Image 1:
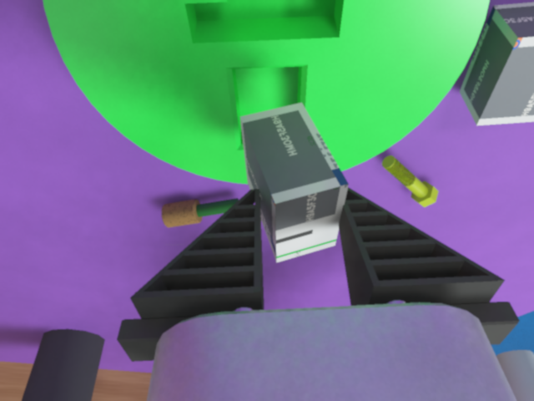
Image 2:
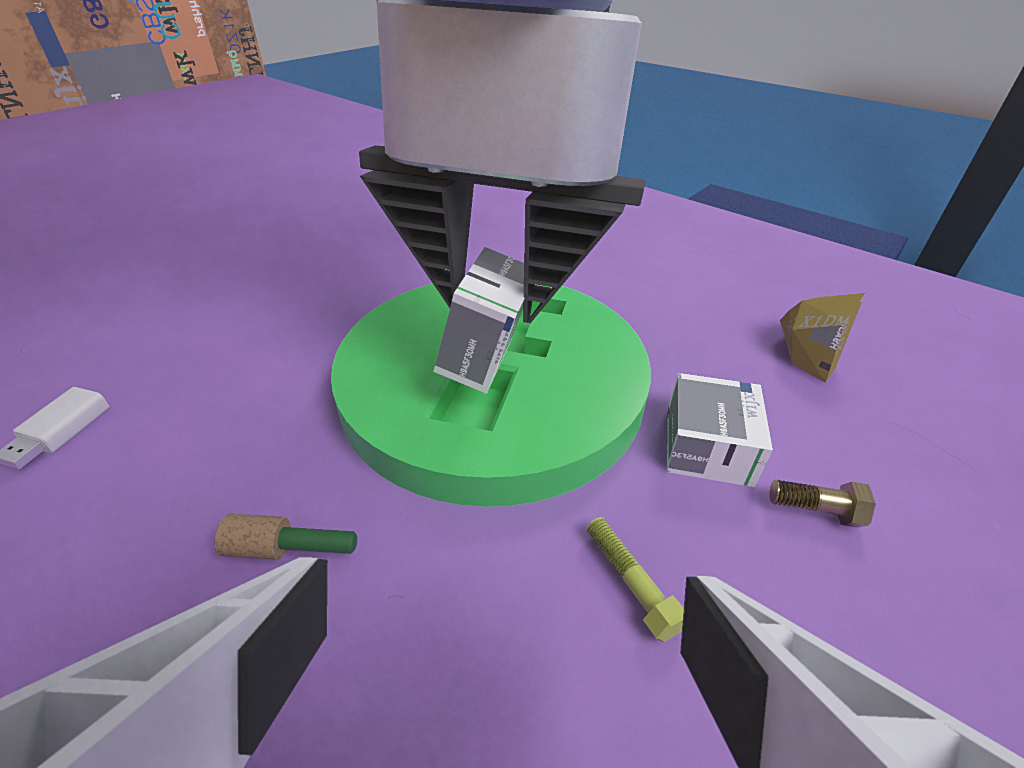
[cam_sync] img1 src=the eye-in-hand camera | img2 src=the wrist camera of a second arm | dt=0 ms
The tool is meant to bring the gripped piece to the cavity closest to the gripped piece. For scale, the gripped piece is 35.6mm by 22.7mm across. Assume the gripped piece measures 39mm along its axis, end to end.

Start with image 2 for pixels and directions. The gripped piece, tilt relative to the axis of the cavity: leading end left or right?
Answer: left
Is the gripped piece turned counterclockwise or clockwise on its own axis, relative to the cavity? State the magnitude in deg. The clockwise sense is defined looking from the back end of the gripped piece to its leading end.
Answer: 0.0°
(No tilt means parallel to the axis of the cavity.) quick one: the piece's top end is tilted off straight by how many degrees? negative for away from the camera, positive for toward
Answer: +5.8°
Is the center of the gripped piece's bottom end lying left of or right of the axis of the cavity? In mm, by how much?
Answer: 1 mm right
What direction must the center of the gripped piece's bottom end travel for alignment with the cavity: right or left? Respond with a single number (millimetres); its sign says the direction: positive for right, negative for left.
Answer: -1
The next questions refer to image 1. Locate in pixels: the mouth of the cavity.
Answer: (268, 112)
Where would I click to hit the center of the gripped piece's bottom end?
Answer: (272, 145)
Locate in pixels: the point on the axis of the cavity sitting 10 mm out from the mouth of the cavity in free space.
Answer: (268, 128)
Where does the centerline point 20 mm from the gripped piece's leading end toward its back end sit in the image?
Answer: (289, 183)
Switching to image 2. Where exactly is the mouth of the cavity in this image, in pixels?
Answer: (473, 390)
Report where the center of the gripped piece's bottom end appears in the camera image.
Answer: (474, 355)
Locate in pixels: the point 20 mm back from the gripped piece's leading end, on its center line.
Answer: (485, 319)
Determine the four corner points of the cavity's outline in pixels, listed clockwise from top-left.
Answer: (459, 358), (514, 368), (489, 427), (428, 415)
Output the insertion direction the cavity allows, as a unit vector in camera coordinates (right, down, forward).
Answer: [-0.01, 0.75, 0.66]
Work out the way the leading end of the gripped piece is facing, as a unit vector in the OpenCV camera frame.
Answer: [-0.28, 0.67, 0.69]
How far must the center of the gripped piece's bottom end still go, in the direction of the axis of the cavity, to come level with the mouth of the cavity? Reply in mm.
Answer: 20 mm
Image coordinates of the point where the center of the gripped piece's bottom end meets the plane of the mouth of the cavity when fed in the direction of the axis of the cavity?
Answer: (475, 391)
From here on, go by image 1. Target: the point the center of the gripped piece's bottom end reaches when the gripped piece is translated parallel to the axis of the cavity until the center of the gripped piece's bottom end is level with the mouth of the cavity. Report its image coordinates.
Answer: (271, 112)
